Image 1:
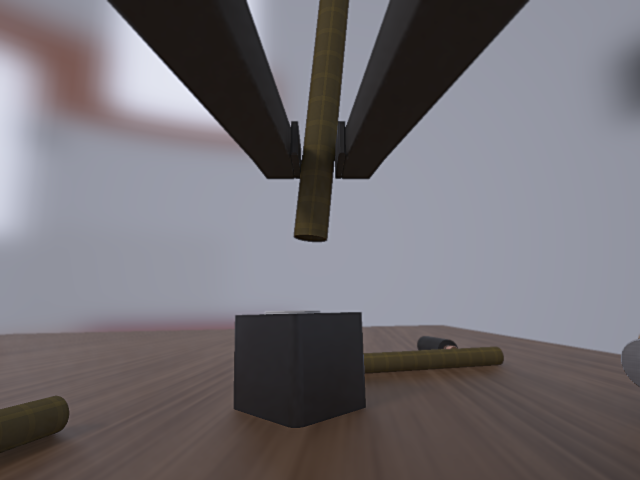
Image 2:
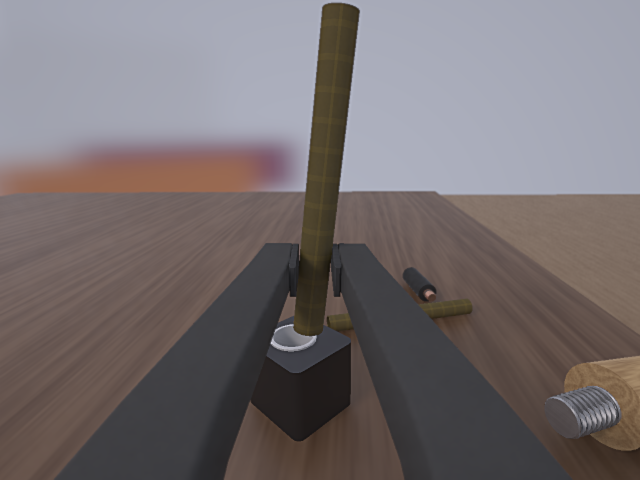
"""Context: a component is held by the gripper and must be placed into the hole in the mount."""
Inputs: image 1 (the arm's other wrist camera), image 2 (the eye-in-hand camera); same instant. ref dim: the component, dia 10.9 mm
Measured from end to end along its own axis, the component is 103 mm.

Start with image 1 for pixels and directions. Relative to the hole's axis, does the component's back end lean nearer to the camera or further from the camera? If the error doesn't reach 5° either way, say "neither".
neither
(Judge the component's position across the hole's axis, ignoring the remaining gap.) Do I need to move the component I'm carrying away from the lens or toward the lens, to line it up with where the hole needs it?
I need to move it away from the lens.
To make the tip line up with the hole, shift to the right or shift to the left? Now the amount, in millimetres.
Left, 7 mm
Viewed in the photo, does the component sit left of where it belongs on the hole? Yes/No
No
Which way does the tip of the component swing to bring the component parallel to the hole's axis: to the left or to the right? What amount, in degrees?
Right, 7°
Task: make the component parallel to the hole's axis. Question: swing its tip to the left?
No
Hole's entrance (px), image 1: (292,310)
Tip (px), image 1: (310,238)
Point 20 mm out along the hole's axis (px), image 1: (291,260)
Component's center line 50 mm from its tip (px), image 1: (324,97)
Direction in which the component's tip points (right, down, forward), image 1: [-0.09, 0.98, -0.20]
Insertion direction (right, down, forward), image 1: [0.02, 0.98, -0.18]
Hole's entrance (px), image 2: (293,335)
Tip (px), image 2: (308,328)
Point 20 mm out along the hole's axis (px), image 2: (291,296)
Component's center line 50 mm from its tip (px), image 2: (322,192)
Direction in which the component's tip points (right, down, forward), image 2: [-0.10, 0.96, 0.27]
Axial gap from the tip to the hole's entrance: 22 mm
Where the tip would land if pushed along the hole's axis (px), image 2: (309,379)
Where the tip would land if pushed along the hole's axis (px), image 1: (311,309)
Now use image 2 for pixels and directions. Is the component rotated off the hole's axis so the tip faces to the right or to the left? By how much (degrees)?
Left, 7°
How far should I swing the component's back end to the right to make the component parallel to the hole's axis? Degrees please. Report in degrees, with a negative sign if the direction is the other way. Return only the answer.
-7
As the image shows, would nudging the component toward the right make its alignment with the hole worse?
Yes
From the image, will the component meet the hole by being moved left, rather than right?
Yes
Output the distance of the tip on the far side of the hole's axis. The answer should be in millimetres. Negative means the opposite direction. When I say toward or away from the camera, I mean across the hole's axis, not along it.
-33
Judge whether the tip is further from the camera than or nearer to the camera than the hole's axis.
Nearer
